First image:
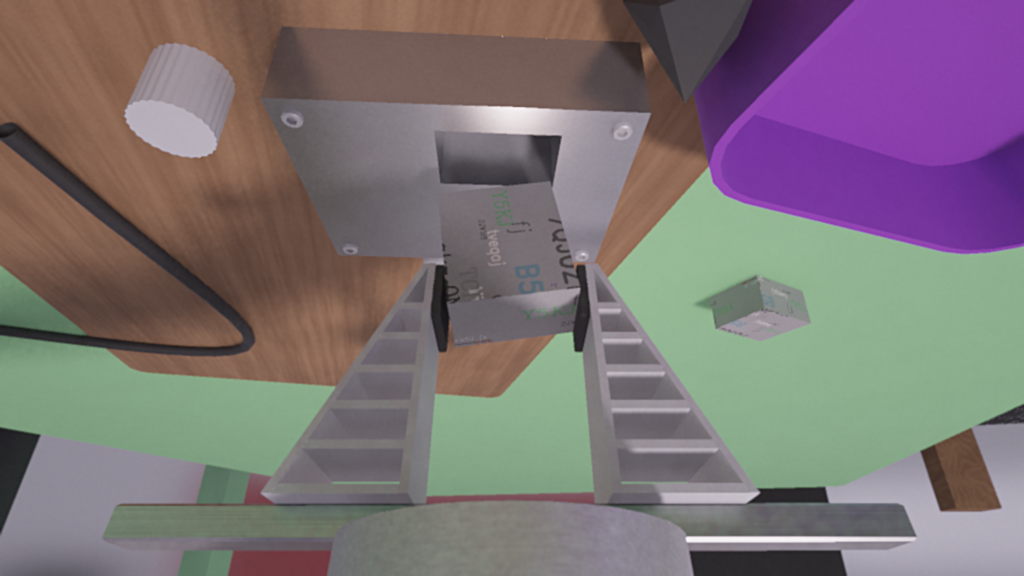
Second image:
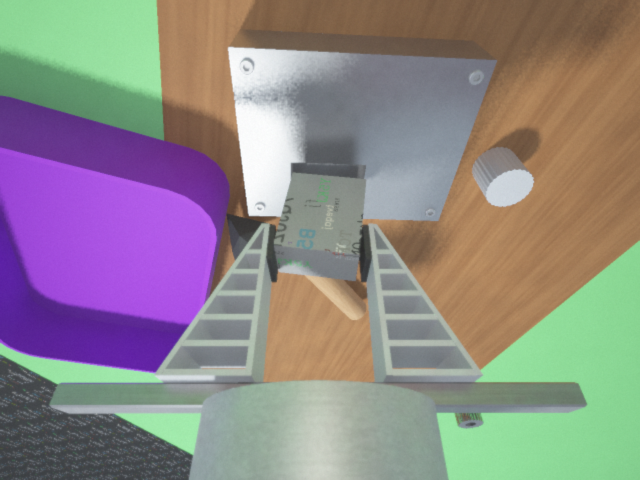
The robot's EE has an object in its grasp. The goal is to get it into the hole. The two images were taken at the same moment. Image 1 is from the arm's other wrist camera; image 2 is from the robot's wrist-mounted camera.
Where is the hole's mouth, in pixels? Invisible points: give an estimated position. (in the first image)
x=497, y=161
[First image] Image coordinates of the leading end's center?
x=495, y=212
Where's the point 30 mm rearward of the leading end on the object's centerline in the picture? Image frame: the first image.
x=512, y=305
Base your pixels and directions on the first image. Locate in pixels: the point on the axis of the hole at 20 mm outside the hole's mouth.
x=495, y=225
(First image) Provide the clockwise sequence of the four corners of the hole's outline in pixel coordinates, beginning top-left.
x=433, y=130, x=562, y=135, x=552, y=187, x=440, y=183
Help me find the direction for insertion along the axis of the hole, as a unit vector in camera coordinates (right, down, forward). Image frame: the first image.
[0.01, -0.89, 0.45]
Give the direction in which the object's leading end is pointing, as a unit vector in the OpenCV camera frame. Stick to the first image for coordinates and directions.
[-0.14, -0.78, 0.60]
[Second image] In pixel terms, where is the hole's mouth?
x=327, y=184
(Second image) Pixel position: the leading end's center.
x=328, y=191
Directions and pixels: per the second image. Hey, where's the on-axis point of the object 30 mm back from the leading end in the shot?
x=317, y=254
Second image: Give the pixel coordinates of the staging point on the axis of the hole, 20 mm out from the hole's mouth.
x=328, y=213
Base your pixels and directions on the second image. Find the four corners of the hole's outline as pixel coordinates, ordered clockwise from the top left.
x=290, y=162, x=366, y=164, x=360, y=204, x=290, y=202
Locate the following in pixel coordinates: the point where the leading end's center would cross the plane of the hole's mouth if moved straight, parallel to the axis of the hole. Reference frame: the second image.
x=328, y=174
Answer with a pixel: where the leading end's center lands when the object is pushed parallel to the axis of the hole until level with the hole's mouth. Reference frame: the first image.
x=496, y=173
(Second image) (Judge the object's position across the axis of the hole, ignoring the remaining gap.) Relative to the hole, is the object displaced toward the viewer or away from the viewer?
Toward the viewer
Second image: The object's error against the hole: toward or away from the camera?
Toward
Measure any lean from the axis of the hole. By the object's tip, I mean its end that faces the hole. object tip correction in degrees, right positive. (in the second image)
-9
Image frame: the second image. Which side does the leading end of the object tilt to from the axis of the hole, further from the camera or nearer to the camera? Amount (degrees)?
nearer, 11°
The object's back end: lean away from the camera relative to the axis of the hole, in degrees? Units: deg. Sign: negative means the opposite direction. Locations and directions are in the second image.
+11
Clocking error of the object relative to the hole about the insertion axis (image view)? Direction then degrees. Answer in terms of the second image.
CCW 3 deg
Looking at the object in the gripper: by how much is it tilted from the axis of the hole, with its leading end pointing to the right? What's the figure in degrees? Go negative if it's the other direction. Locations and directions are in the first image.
-8
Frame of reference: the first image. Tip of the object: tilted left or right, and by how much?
Left by 8°
